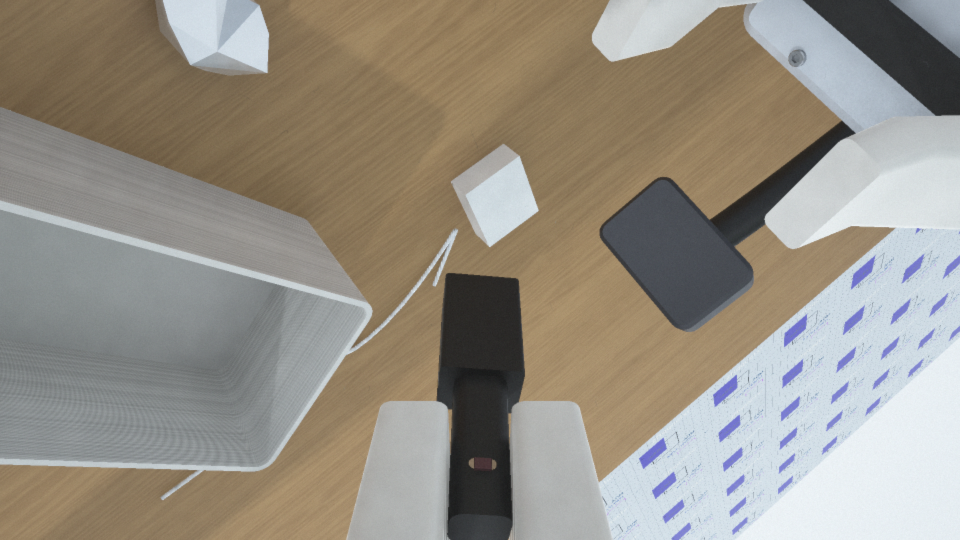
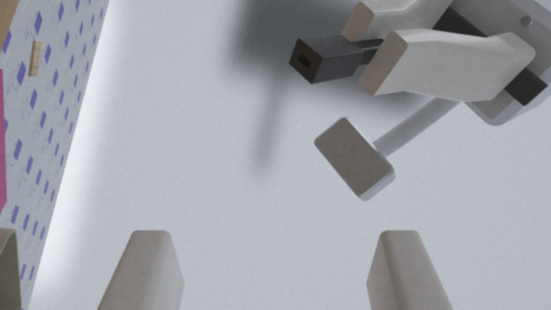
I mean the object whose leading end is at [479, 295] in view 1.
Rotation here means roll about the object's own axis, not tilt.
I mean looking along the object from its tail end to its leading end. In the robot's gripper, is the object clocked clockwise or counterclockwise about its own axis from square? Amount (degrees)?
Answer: 6.2° clockwise

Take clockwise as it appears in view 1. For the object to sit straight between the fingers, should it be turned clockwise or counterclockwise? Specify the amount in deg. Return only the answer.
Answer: 6.2° counterclockwise

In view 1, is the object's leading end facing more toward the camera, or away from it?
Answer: away

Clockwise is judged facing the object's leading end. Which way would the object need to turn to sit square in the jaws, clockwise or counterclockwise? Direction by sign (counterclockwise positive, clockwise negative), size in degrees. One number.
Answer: -6.2
